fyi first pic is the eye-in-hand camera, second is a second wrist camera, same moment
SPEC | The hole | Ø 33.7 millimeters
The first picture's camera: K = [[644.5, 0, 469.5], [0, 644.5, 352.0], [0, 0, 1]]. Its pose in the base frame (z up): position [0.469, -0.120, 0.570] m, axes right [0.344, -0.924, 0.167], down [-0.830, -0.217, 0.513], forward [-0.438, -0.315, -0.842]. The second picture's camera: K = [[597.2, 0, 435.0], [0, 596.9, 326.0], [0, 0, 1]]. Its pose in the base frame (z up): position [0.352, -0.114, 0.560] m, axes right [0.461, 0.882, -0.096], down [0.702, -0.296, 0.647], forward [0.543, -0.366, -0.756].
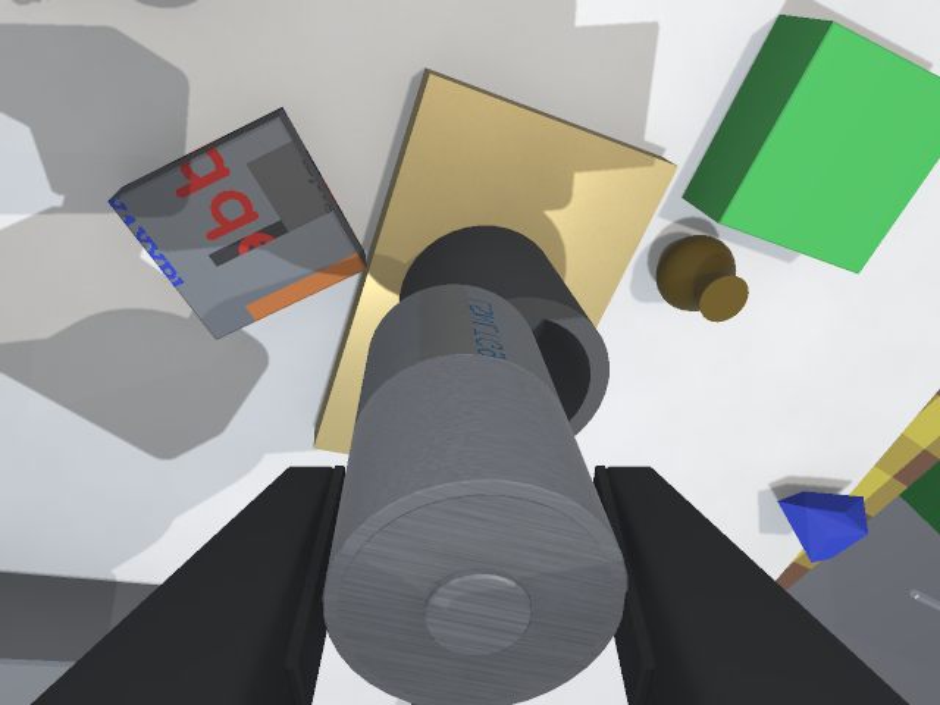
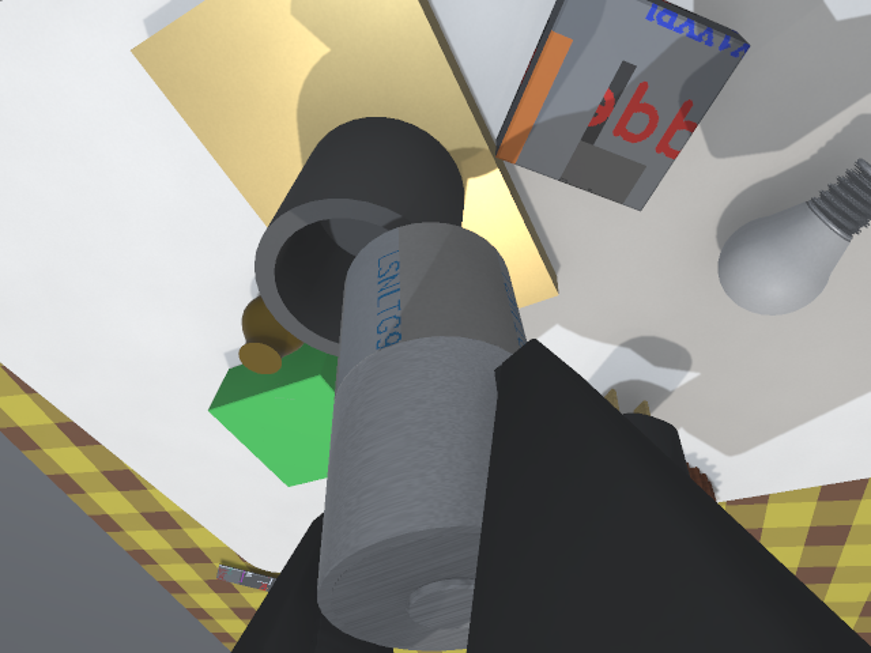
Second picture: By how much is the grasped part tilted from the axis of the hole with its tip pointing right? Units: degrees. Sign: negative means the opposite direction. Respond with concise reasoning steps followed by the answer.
Tip at (427, 293)
50 mm back along its center line: (446, 518)
If it were straight, that would be at (389, 515)
The difference has a component of 55.9 px right
At about 7.3 px/mm, that's 55.9 / 7.3 = 7.7 mm
Its back end leans asin(7.7 / 50) = 9° that way, so its tip points left
=> -9
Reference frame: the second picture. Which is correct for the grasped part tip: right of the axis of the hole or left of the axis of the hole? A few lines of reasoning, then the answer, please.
Tip at (427, 293), hole at (353, 288)
Gap along the axis ≈ 4.4 mm
Pushed straight in, it lands at (430, 280)
Its miss has a component of 72.2 px right
Scale that way ≈ 4.84 px/mm
Offset = 72.2 / 4.84 = 14.9 mm
=> right
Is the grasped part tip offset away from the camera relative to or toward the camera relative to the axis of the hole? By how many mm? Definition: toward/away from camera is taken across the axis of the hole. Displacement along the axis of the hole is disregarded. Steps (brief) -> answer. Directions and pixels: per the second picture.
The second picture: tip at (427, 293), hole at (353, 288)
The first picture: tip at (453, 364), hole at (513, 387)
Let g be the gap along the axis, d the offset away from the second picture's camera, and s the offset to the right in the second picture
s ≈ 14.9 mm
In the second picture it looks -3.8 mm out along the axis: 0.63 g + 0.77 d - 0.07 s = -3.8
In the first picture it looks -9.2 mm across the axis (right is positive): 0.99 d - 0.14 s = -9.2
Solving: g = 4.4 mm, d = -7.2 mm
=> toward, 7.2 mm
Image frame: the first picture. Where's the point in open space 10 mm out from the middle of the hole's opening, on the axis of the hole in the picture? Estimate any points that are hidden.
(524, 415)
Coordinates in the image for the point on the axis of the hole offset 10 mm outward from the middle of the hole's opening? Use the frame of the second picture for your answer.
(343, 318)
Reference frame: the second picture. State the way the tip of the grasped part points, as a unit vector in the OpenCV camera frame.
[-0.06, -0.65, 0.75]
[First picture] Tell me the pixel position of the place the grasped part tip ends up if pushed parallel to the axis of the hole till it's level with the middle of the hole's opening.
(450, 353)
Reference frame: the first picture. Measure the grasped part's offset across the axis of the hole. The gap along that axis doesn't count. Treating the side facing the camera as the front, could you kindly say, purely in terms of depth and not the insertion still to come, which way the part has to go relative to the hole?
Toward the back
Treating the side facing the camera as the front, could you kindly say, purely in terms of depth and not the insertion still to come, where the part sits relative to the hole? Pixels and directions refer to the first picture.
In front of it
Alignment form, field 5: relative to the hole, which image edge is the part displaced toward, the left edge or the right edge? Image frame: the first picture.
Left edge
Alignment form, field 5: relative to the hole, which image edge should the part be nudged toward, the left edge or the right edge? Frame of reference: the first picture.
Right edge
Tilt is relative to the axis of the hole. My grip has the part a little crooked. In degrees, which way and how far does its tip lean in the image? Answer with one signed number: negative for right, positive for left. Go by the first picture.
-4°
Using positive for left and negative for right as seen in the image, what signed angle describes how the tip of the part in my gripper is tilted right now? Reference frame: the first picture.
-4°
